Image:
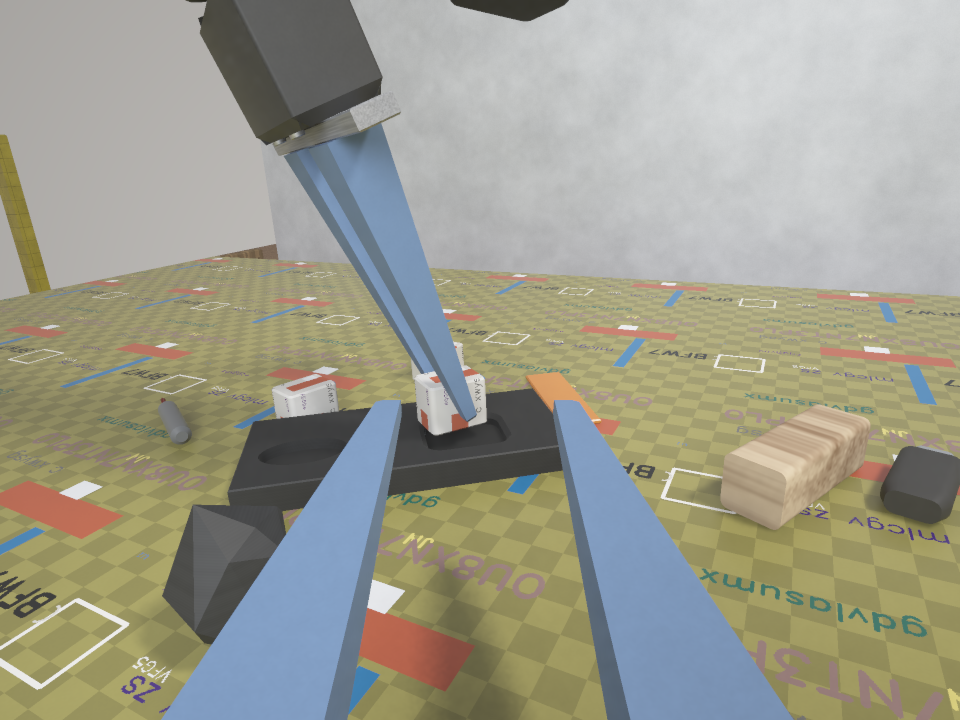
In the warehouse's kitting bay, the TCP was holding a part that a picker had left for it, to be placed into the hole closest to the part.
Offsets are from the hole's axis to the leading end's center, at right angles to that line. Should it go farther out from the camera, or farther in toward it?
Farther in toward the camera, 4.0 mm.
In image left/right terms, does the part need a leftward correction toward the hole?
No
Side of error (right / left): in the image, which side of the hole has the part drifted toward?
Left
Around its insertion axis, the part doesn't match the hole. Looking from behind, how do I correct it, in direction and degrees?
Clockwise by 15.5°
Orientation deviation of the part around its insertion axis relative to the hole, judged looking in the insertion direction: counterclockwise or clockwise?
counterclockwise
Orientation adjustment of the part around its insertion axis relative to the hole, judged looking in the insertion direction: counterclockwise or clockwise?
clockwise
